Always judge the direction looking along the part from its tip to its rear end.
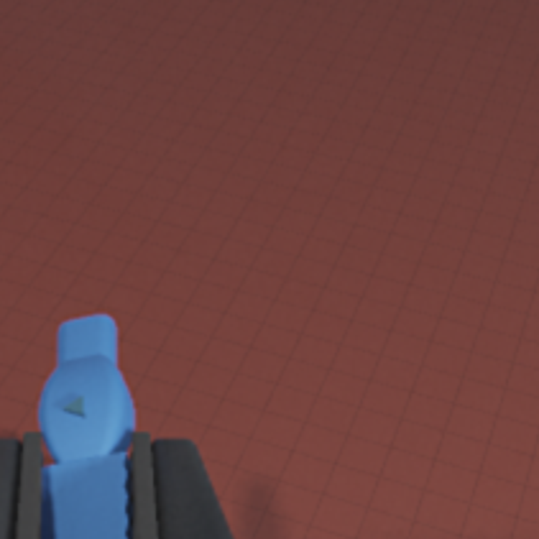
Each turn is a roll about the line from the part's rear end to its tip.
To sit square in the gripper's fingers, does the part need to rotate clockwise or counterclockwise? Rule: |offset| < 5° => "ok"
counterclockwise

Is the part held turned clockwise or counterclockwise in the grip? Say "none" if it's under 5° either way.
clockwise
